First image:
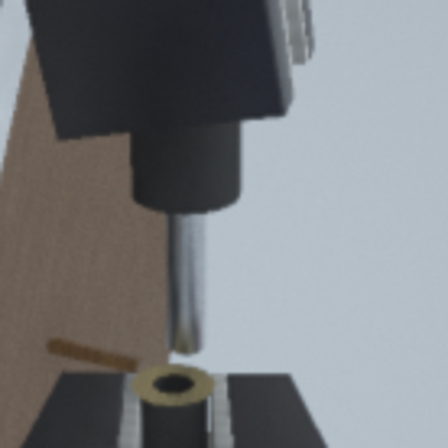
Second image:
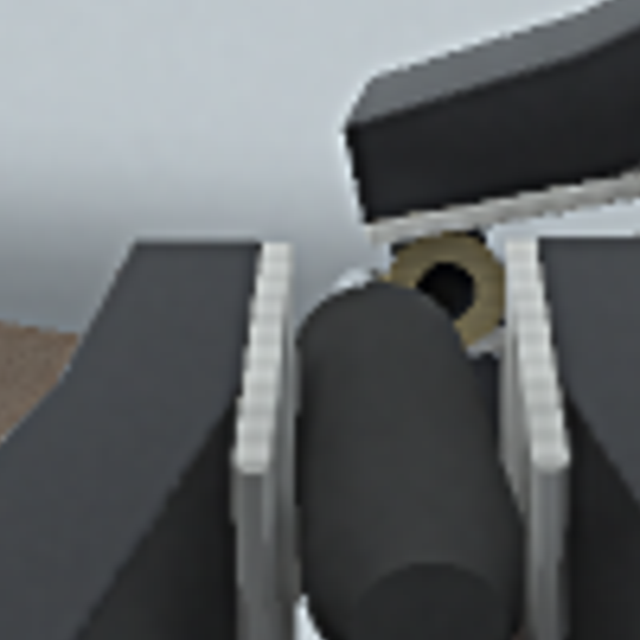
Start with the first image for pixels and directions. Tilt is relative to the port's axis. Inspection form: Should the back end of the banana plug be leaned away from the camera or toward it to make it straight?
The back end should be leaned 2.5° away from the camera.
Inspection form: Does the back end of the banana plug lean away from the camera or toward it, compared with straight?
The back end leans 2.5° toward the camera.
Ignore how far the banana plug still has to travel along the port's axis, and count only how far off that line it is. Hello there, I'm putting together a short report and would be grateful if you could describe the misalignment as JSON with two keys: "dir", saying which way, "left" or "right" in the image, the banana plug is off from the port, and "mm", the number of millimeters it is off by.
{"dir": "right", "mm": 1}
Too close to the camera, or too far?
Too far.
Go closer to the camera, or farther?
Closer.
